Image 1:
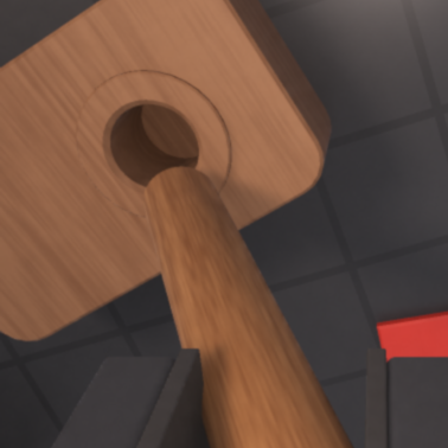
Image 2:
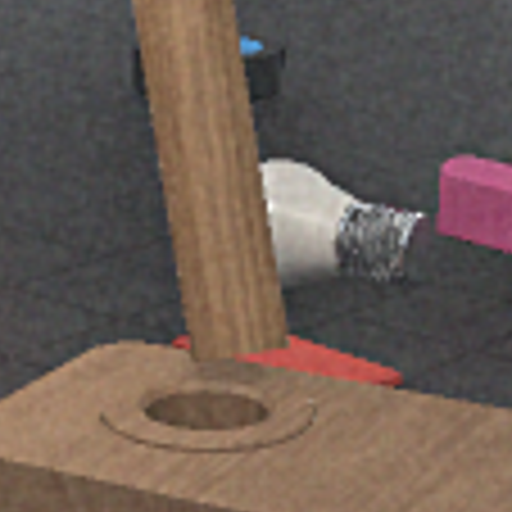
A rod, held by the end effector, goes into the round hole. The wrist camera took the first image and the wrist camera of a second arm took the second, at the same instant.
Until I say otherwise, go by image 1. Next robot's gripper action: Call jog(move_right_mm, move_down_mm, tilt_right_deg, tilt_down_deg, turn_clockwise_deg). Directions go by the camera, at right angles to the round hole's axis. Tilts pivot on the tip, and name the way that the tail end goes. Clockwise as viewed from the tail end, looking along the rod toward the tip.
jog(-5.0, -8.6, -22, -2, 0)
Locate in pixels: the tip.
x=180, y=201
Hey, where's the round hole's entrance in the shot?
x=153, y=149
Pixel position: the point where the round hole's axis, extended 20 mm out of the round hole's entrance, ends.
x=116, y=187
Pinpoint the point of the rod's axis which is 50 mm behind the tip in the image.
x=239, y=347
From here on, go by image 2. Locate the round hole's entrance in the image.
x=207, y=405
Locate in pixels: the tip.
x=241, y=355
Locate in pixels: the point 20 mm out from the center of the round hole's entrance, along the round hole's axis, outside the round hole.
x=210, y=257
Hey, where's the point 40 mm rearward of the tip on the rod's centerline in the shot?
x=192, y=58
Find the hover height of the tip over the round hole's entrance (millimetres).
3.8 mm
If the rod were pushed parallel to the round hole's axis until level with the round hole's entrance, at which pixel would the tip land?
x=240, y=382
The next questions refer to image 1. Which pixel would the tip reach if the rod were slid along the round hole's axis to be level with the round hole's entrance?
x=186, y=194
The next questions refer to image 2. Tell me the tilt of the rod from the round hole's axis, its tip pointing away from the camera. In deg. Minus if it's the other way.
-20
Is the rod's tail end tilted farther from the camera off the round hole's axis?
yes
